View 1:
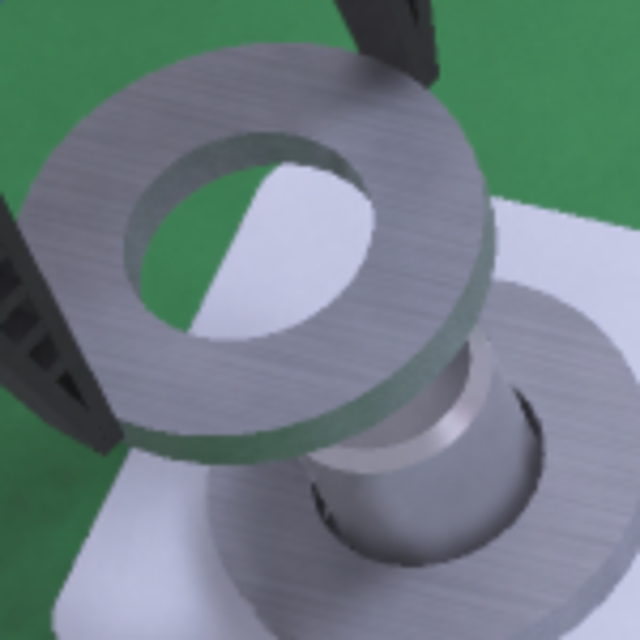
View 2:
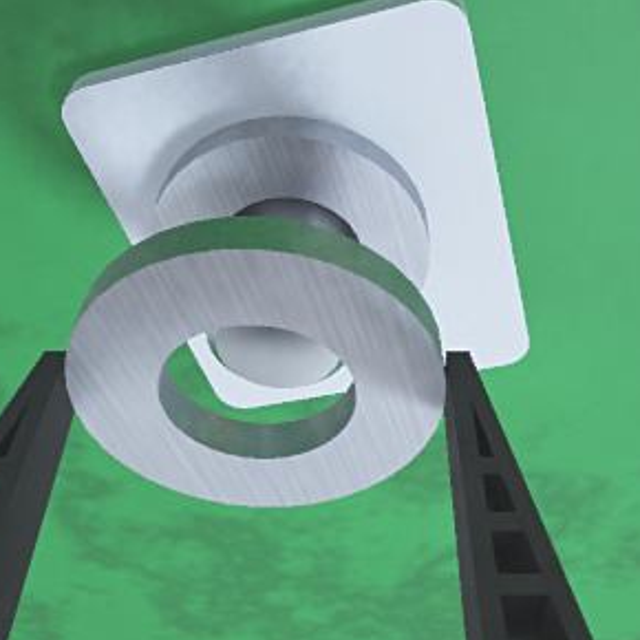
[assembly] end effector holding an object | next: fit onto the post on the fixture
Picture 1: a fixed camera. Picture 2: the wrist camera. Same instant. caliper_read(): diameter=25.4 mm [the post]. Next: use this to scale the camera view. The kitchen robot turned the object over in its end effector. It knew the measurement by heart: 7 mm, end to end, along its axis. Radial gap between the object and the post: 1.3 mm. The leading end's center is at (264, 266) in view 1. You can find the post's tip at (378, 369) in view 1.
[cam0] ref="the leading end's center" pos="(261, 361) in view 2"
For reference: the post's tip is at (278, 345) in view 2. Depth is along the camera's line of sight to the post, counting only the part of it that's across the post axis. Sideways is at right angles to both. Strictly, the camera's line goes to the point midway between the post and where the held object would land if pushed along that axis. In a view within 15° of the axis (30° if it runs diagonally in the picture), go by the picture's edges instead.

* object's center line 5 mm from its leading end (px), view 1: (252, 243)
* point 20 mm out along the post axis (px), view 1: (333, 283)
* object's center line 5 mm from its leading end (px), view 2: (258, 386)
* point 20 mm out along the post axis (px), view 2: (266, 438)
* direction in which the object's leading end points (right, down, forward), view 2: [0.00, -0.67, 0.74]
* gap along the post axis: 14.8 mm
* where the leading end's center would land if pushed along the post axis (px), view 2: (271, 295)
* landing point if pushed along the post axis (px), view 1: (298, 330)

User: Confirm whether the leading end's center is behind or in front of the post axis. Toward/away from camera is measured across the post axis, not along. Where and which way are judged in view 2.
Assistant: in front

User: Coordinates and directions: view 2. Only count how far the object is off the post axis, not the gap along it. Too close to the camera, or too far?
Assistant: Too close.
